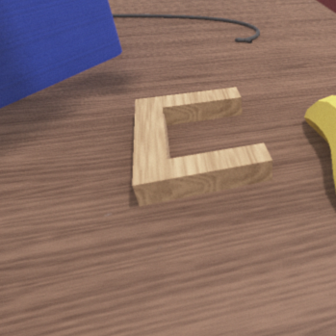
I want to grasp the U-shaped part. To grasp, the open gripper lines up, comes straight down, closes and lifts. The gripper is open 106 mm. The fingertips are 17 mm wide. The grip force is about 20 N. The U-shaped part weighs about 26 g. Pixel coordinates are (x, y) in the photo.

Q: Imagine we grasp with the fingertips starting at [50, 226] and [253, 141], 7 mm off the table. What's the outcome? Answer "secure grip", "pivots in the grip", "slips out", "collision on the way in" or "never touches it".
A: secure grip
